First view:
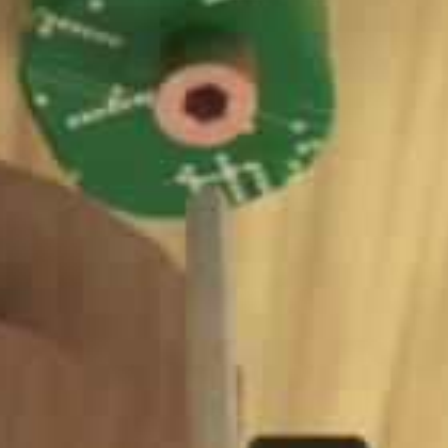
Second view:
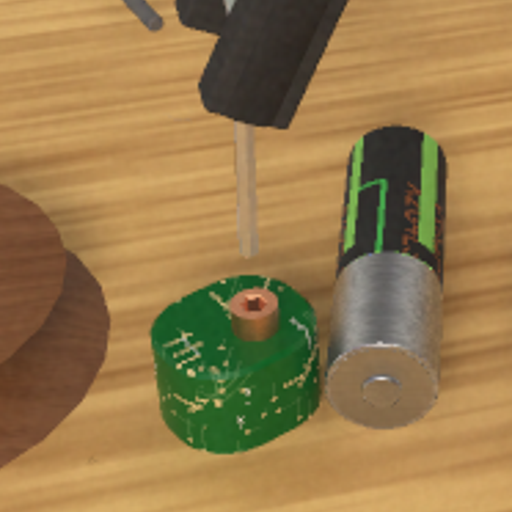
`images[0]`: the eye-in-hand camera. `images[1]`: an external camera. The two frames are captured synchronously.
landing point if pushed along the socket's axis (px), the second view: (253, 303)
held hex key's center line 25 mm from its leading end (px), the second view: (244, 135)
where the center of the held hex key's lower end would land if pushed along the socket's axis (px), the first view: (205, 105)
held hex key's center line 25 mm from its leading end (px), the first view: (213, 421)
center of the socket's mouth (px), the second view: (253, 303)
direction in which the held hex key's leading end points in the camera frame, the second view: [-0.05, 0.83, 0.55]
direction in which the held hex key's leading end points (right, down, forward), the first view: [0.04, -0.81, 0.59]
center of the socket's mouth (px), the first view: (205, 105)

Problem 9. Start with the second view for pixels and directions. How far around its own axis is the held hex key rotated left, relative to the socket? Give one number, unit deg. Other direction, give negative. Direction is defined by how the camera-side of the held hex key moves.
+23

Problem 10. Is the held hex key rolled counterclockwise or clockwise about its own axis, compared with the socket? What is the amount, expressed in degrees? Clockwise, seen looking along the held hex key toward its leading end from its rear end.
clockwise, 23 deg
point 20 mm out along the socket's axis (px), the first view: (209, 272)
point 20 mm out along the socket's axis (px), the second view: (245, 215)
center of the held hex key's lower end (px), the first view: (207, 200)
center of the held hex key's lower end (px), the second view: (249, 252)
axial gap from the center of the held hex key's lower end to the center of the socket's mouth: 12 mm

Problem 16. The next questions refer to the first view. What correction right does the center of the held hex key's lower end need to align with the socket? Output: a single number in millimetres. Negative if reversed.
0
